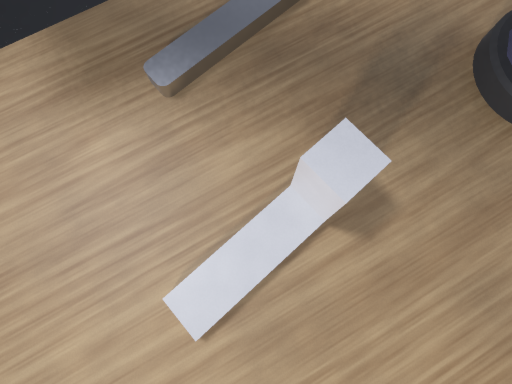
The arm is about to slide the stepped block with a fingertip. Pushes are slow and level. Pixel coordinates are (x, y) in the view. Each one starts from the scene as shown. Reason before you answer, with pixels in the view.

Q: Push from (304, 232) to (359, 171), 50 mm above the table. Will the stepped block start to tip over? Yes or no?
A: Center of mass: (300, 207)
The push is 50 mm up, and the edge of the base is 38 mm past the center of mass.
Tipping takes table friction over about 0.8, and most tables have less.
Answer: No

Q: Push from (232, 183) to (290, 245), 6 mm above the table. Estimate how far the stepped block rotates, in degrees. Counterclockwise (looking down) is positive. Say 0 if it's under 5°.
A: Center of mass: (300, 207)
Looking along the push, its line passes 17 mm right of the center of mass.
Pushing on the right turns it counterclockwise.
Answer: 40
